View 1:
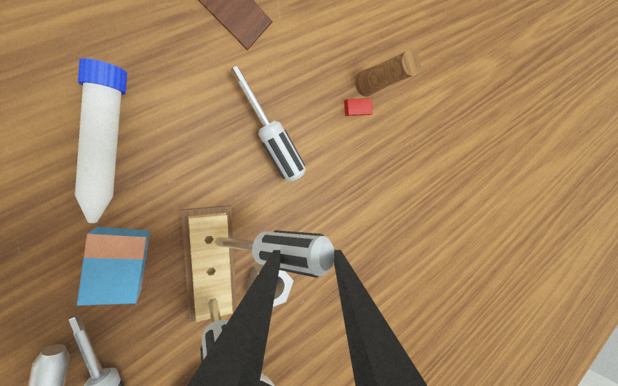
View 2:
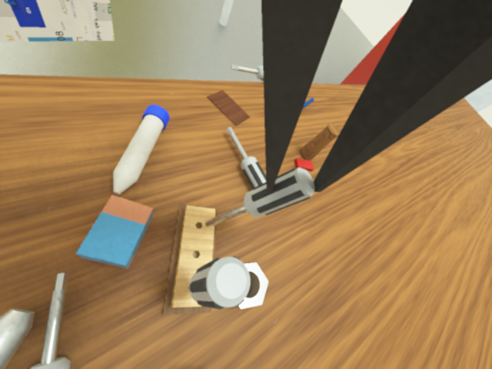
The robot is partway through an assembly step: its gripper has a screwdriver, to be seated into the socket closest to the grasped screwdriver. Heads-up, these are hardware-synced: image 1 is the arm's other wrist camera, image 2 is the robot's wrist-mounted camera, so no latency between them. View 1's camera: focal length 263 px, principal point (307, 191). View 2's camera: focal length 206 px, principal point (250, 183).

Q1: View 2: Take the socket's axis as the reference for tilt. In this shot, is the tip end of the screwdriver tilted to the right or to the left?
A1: It's tilted to the left.
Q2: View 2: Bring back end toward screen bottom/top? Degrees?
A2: Toward screen bottom, 6°
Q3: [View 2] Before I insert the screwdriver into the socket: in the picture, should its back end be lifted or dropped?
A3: Dropped
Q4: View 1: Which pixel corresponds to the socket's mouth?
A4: (209, 239)
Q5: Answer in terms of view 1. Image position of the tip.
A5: (218, 241)
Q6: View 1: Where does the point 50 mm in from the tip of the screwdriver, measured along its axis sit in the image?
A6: (266, 248)
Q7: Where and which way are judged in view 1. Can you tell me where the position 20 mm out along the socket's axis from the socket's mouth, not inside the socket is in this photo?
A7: (211, 247)
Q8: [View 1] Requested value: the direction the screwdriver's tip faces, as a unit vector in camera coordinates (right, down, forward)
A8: [-0.78, 0.04, 0.63]
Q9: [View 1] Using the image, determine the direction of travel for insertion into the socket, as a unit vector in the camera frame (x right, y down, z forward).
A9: [-0.41, -0.10, 0.91]
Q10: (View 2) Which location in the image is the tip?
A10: (207, 224)
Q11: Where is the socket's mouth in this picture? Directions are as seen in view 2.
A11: (199, 225)
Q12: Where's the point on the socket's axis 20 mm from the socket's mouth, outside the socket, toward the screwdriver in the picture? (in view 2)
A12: (204, 218)
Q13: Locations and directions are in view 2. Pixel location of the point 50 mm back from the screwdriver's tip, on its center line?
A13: (253, 204)
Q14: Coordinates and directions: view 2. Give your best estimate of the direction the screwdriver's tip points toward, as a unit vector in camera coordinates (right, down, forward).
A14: [-0.78, 0.39, 0.49]
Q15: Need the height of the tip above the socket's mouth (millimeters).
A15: 6.0 mm
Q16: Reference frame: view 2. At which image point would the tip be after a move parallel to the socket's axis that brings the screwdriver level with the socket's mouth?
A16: (205, 226)
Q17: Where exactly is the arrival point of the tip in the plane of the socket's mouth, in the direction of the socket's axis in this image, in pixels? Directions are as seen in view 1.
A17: (217, 239)
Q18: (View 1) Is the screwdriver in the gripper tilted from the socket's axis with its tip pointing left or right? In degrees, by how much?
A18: Left, 28°
